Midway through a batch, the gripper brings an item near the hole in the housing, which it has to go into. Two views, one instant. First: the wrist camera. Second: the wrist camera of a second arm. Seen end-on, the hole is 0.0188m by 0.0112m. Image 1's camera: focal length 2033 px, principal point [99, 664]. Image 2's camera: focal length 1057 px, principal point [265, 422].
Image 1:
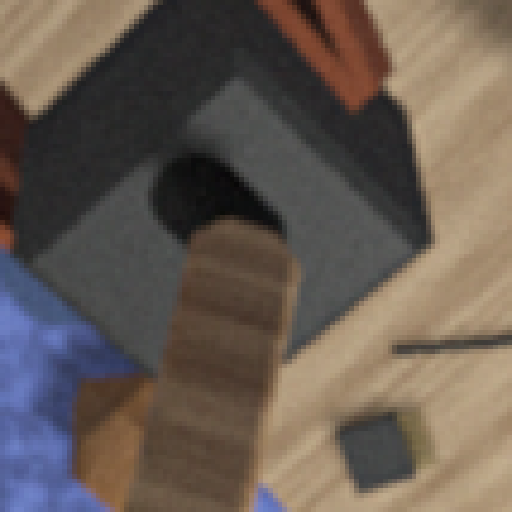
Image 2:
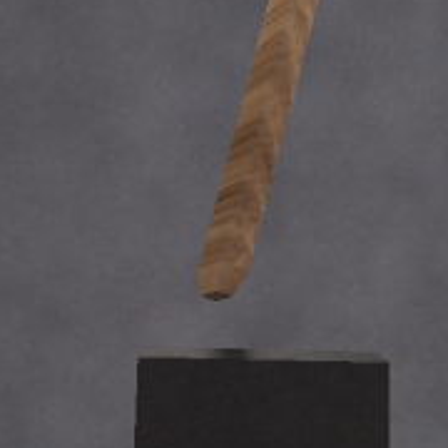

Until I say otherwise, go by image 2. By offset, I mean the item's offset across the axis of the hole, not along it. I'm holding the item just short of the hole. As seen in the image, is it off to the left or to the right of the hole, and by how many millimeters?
To the left, 5 mm

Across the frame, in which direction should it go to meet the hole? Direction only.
right

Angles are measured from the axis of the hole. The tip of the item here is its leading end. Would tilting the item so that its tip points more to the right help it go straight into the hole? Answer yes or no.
yes

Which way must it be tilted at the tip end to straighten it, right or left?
right

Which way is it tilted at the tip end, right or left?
left
